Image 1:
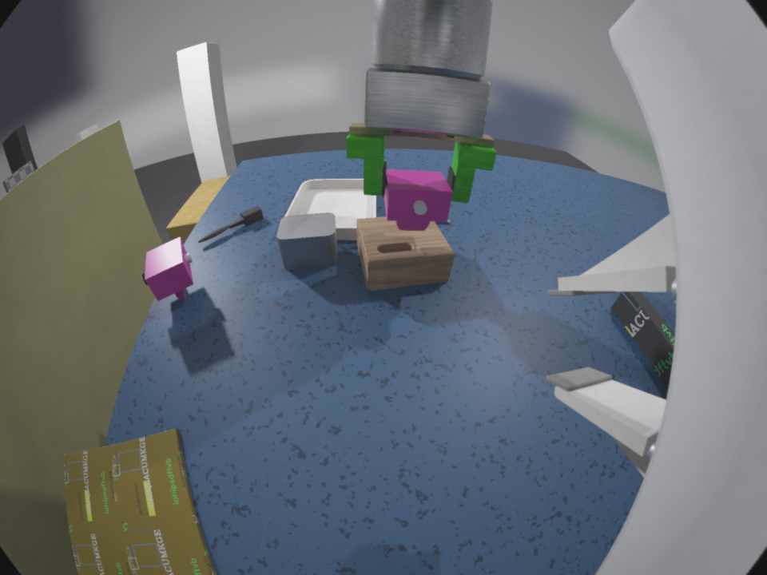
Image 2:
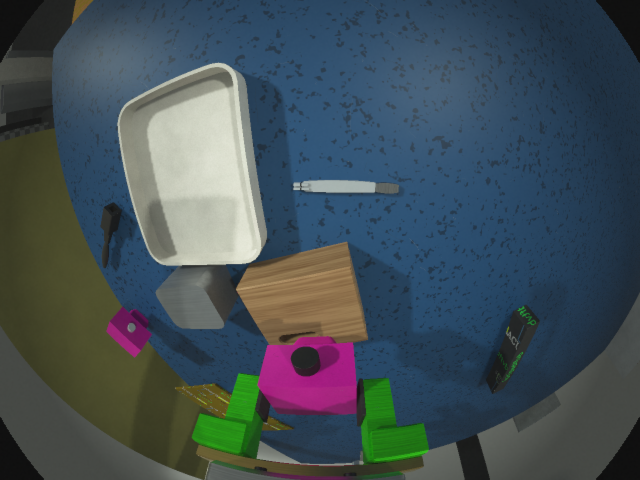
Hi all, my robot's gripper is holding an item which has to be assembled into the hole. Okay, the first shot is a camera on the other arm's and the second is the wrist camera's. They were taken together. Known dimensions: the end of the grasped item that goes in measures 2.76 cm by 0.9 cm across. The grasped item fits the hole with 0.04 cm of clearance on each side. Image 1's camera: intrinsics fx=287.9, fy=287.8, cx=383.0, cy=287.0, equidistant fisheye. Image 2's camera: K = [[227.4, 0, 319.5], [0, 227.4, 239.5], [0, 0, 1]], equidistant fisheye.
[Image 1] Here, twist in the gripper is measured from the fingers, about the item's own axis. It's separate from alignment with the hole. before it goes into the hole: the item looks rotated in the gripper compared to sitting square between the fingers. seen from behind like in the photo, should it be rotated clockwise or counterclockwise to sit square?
clockwise
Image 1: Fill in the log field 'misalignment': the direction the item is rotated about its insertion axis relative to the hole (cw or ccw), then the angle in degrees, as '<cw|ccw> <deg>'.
cw 9
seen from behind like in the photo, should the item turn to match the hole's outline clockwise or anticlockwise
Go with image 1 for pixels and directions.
anticlockwise
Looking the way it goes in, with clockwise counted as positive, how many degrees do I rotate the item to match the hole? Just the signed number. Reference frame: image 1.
-9
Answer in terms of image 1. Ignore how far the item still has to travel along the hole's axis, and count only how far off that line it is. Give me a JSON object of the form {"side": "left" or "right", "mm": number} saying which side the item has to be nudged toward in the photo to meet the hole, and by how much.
{"side": "left", "mm": 11.7}
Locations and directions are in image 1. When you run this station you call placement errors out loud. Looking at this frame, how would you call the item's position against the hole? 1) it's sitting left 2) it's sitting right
2
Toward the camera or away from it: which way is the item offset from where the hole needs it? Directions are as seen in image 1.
Away
